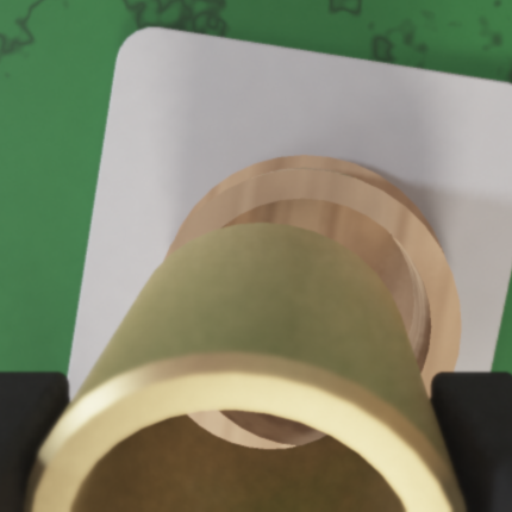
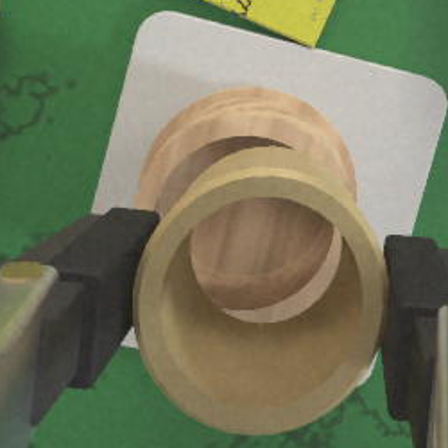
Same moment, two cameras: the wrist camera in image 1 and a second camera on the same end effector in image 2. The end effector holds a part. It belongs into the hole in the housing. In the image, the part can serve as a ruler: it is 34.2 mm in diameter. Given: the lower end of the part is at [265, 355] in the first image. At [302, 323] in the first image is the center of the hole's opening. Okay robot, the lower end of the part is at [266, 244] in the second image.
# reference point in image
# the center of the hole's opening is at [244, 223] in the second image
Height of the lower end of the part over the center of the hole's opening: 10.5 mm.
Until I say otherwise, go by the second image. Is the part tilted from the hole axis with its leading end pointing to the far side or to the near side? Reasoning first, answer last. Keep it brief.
If it were straight, the part would be seen about 25° from end-on
It's seen about 13° from end-on
Its tail end leans 25 - 13 = 12° to the near side, so its leading end points to the far side
=> far side
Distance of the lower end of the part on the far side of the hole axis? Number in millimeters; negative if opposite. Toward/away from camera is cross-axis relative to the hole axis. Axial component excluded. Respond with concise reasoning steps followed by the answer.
The second image: leading end at [266, 244], hole at [244, 223]
The first image: leading end at [265, 355], hole at [302, 323]
Let g be the gap along the axis, d the offset away from the second image's camera, and s the offset to the right in the second image
s ≈ 4.4 mm
In the second image it looks 3.0 mm out along the axis: 0.4 g + 0.92 d - 0.04 s = 3.0
In the first image it looks 4.1 mm out along the axis: 0.27 g - 0.96 d + 0.04 s = 4.1
Solving: g = 10.5 mm, d = -1.1 mm
=> -1.1
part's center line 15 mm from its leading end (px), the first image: [255, 434]
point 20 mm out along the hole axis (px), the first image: [299, 375]
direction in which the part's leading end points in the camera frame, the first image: [0.09, -0.26, 0.96]
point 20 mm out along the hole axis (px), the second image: [237, 275]
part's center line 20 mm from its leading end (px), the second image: [264, 277]
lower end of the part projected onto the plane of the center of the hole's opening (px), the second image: [268, 219]
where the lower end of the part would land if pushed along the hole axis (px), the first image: [270, 330]
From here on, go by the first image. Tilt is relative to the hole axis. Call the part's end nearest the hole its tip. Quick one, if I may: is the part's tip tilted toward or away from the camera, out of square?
Toward
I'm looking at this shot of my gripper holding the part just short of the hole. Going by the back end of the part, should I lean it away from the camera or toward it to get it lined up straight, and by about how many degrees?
Toward the camera, 11°
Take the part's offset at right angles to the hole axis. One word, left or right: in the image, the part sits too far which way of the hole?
left
